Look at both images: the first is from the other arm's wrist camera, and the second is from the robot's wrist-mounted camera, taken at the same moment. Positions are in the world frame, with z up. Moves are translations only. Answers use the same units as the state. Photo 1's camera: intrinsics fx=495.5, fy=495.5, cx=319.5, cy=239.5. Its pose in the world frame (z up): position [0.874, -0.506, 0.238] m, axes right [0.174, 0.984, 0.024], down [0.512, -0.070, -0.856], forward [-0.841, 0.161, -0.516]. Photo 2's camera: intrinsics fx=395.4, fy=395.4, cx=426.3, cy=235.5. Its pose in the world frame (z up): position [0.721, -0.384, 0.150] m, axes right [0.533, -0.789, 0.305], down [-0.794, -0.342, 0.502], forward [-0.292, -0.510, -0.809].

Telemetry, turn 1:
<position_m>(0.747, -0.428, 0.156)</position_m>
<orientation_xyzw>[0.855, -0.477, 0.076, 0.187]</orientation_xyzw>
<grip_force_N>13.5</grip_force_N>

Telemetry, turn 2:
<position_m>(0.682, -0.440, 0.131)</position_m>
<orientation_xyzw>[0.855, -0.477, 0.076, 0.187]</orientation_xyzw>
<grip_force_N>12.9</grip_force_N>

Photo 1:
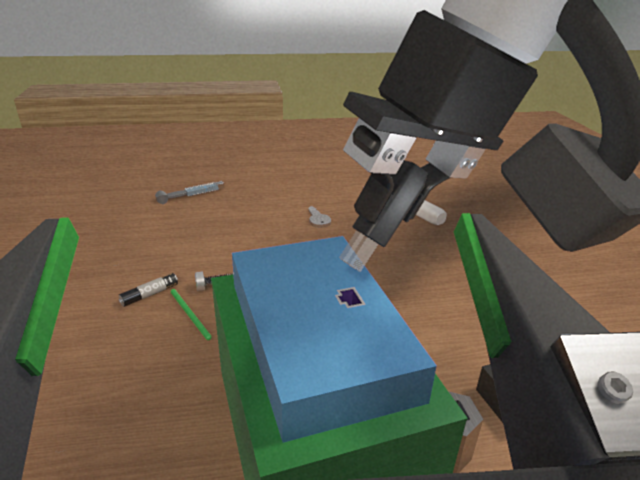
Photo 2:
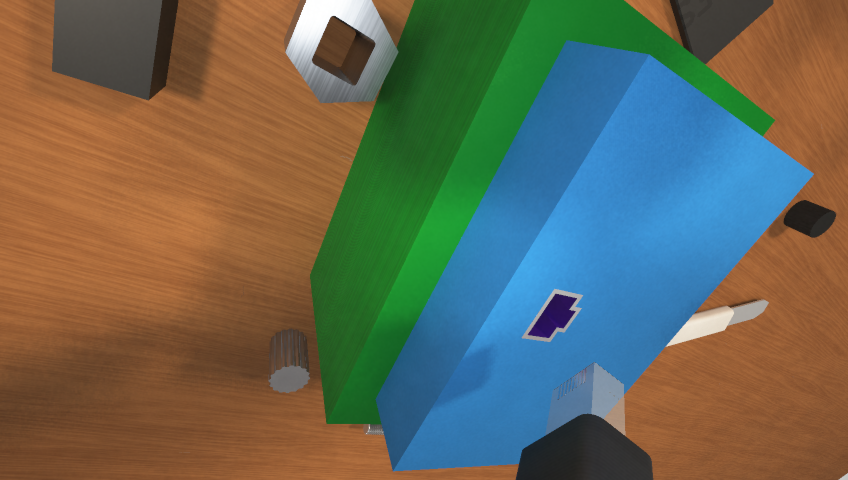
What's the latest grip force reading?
12.9 N

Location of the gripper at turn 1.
(0.747, -0.428, 0.156)
